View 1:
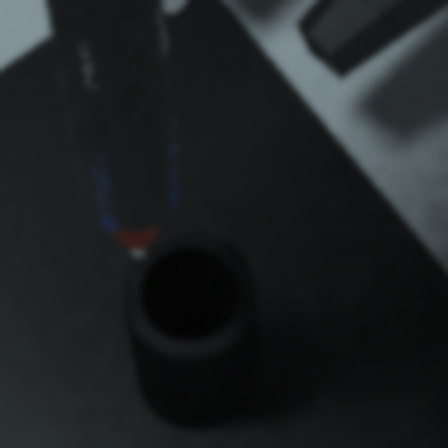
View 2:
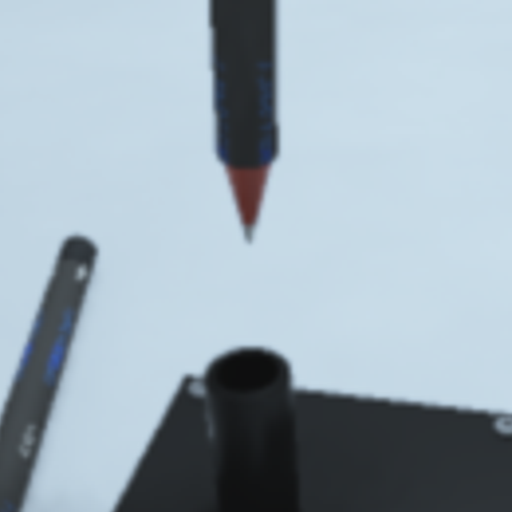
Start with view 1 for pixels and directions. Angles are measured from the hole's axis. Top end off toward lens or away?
away

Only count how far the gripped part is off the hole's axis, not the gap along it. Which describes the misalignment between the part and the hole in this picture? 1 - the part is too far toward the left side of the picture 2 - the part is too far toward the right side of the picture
1

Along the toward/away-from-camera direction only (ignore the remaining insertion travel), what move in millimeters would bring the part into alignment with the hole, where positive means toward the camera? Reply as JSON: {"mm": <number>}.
{"mm": -2}

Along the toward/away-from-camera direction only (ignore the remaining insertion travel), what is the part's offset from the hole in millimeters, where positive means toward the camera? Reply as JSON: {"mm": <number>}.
{"mm": 2}
